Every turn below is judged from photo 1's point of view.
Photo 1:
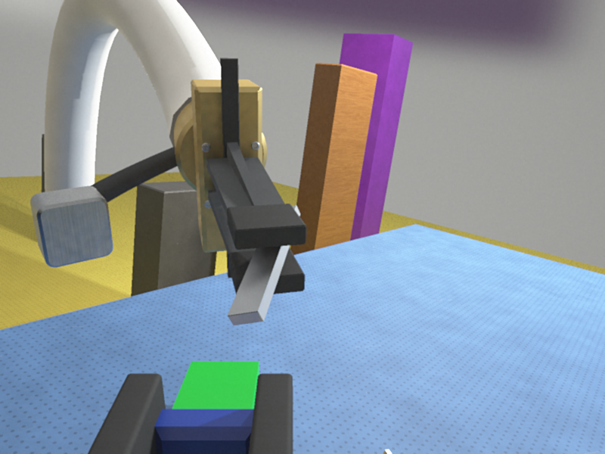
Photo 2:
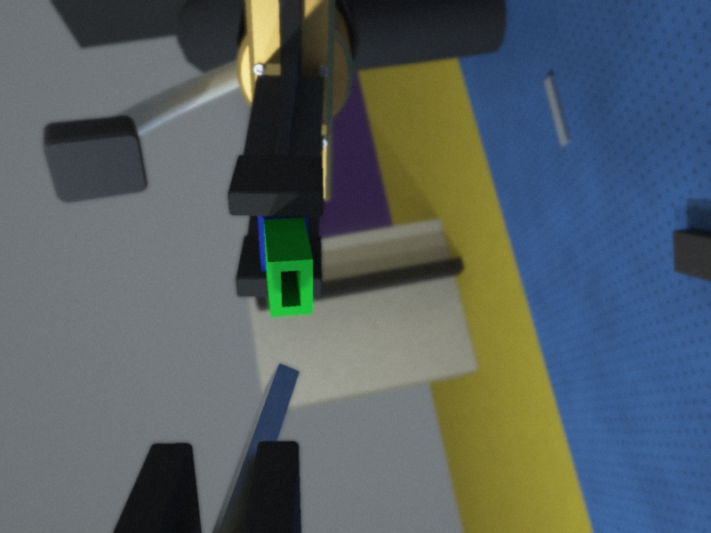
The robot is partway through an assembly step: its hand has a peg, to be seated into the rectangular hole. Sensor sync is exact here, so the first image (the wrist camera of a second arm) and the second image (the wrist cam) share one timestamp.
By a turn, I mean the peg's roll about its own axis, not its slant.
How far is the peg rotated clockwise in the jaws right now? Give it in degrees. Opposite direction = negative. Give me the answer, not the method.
-20
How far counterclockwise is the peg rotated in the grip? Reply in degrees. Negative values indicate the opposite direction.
20
